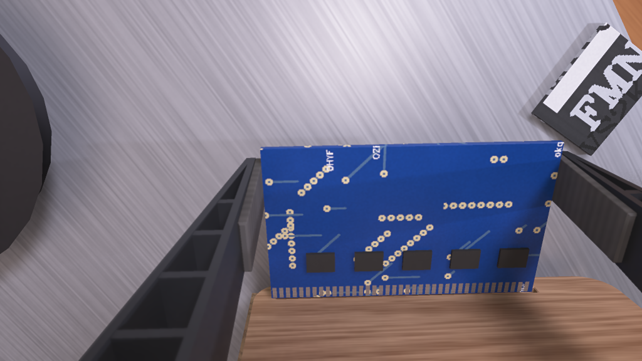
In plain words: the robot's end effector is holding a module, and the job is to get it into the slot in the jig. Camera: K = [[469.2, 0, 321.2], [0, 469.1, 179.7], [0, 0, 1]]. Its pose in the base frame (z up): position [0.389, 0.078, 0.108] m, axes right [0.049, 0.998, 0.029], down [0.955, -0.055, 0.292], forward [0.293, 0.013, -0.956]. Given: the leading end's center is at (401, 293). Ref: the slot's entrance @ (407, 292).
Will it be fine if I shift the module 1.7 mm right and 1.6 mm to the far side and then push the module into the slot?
Not yet. Swing the module's back end 8° to the far side, pivoting on its leading end. Then make that move, and push it straight in.
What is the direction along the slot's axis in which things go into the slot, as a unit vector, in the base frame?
[1.00, -0.04, 0.00]
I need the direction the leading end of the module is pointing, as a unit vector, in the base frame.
[0.99, -0.03, -0.14]
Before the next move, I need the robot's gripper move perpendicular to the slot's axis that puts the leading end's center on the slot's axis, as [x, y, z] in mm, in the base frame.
[0.1, 2.0, -1.2]
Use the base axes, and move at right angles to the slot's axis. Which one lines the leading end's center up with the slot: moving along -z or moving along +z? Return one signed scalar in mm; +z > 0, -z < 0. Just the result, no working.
-1.2
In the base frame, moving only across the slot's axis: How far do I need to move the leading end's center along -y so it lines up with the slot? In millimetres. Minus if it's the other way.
-2.0
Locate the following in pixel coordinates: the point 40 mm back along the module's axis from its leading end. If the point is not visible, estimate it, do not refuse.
(409, 174)
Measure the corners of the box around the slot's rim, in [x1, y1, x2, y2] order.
[278, 287, 536, 298]
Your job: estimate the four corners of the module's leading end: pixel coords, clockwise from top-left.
(277, 295), (523, 289), (525, 292), (277, 298)
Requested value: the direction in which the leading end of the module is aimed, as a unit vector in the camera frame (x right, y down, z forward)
[0.02, 0.90, 0.43]
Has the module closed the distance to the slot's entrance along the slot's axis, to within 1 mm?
Yes
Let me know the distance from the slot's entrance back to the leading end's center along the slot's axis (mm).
0.5 mm
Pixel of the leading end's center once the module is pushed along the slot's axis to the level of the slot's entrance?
(401, 295)
